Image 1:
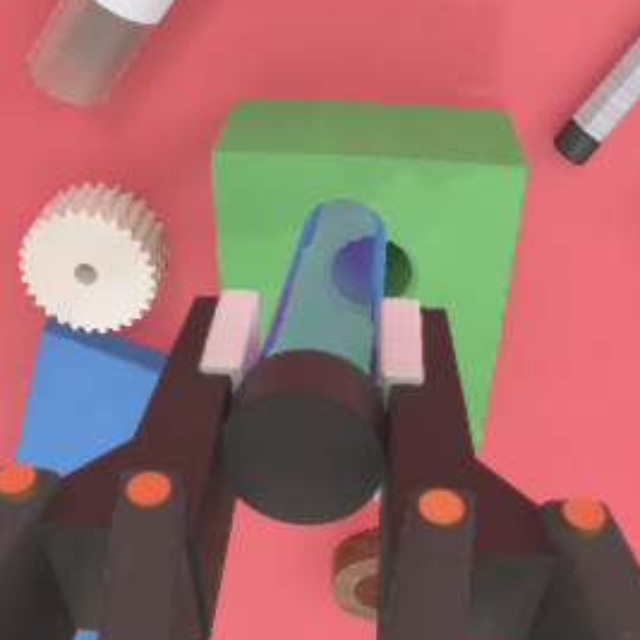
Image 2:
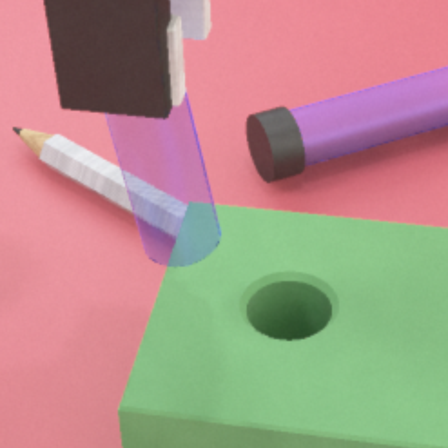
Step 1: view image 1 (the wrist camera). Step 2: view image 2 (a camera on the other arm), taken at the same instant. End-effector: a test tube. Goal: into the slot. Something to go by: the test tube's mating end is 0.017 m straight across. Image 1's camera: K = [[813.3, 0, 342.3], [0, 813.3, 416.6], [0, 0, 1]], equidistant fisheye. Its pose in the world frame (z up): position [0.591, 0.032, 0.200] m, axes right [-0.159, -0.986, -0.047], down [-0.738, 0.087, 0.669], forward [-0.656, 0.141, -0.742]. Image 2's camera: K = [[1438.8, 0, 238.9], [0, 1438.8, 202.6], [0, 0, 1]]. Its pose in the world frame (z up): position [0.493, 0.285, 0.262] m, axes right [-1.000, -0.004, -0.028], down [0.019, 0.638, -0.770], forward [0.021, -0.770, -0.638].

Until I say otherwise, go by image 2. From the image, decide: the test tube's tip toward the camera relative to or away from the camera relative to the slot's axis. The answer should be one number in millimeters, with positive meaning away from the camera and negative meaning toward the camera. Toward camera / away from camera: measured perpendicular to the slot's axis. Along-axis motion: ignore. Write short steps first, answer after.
Image 2: tip at (183, 242), slot at (289, 305)
Image 1: tip at (344, 237), slot at (371, 276)
Let g be the gap along the axis, d the offset away from image 2's camera, and s the offset to the right in image 2
s ≈ -22.8 mm
In image 2 it looks 13.5 mm out along the axis: 0.72 g + 0.69 d + 0.03 s = 13.5
In image 1 it looks -5.6 mm across the axis (right is positive): 0.98 d + 0.2 s = -5.6
Solving: g = 20.7 mm, d = -1.1 mm
Answer: -1.1
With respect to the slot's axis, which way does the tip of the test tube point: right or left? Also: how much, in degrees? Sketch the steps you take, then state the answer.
Tip at (183, 242)
30 mm back along its center line: (153, 133)
If it were straight, that would be at (175, 131)
The difference has a component of 21.7 px left
At about 4.93 px/mm, that's 21.7 / 4.93 = 4.4 mm
Its rear end leans asin(4.4 / 30) = 8° that way, so its tip points right
Answer: right, 8°
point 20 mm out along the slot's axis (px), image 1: (369, 325)
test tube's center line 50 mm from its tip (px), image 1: (319, 360)
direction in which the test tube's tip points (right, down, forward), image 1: [0.07, -0.55, 0.83]
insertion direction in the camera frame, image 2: [0.03, 0.77, 0.64]
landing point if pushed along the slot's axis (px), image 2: (188, 312)
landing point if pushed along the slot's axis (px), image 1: (348, 191)
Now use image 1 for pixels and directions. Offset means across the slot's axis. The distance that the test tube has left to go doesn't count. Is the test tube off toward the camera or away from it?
toward
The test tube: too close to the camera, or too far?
Too close
